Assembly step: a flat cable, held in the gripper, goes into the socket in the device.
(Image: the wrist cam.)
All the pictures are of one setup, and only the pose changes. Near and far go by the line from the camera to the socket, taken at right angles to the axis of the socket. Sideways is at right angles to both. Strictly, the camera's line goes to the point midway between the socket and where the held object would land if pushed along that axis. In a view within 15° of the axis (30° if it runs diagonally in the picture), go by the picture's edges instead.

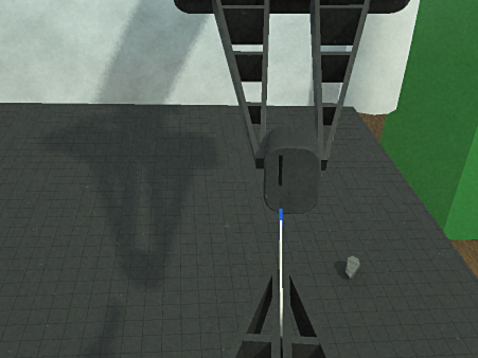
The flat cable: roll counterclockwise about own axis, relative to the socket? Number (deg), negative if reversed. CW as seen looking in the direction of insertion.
0
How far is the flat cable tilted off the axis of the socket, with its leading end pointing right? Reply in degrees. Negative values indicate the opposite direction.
0
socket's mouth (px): (280, 171)
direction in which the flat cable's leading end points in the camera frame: [0.08, -0.47, 0.88]

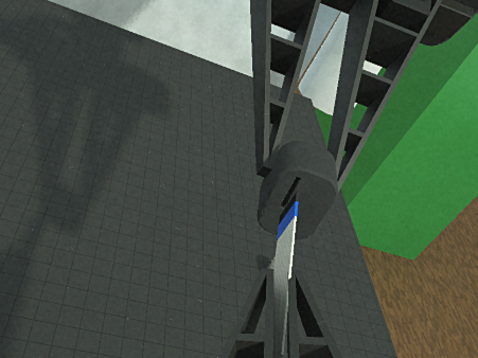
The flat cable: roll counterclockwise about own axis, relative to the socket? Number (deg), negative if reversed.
-1
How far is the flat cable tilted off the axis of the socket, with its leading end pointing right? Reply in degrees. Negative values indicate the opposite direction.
+3
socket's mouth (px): (289, 192)
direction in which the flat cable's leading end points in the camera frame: [0.17, -0.63, 0.76]

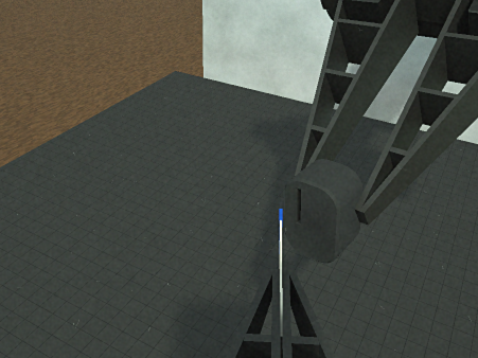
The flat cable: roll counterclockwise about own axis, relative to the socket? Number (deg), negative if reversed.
-2
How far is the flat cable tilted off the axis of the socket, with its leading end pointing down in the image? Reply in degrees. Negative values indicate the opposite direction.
-28
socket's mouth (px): (298, 206)
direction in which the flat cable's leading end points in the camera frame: [0.08, -0.47, 0.88]

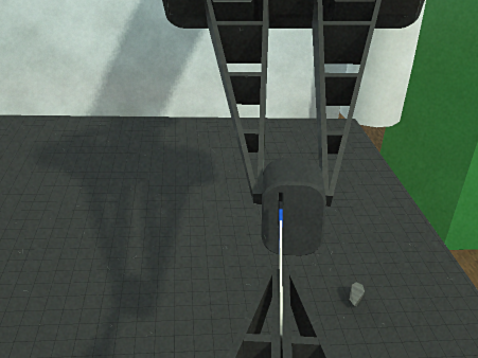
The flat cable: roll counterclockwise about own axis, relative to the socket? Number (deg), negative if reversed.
0
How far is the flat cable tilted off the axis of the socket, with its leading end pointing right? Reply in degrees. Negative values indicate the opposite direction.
0
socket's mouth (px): (280, 210)
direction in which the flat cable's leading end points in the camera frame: [0.08, -0.46, 0.88]

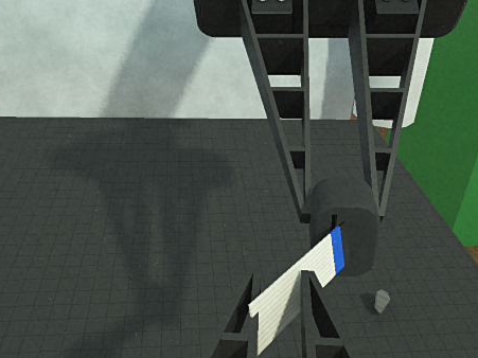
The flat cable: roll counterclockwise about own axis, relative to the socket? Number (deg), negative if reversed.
+13
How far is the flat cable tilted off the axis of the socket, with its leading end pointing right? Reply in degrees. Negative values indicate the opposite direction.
+29
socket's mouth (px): (332, 231)
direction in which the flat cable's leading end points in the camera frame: [0.60, -0.24, 0.77]

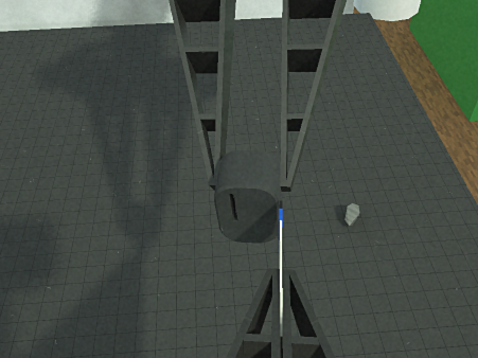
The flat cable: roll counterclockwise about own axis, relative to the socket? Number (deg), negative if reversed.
-3
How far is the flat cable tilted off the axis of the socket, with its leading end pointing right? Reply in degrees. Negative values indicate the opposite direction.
-1
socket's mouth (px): (233, 208)
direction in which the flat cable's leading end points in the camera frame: [0.08, -0.47, 0.88]
